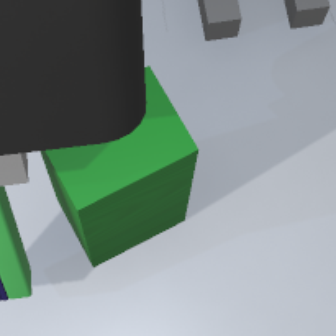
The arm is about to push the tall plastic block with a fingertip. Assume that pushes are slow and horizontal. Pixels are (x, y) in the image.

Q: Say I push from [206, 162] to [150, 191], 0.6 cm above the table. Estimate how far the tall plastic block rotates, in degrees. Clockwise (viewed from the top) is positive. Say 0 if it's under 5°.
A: 0
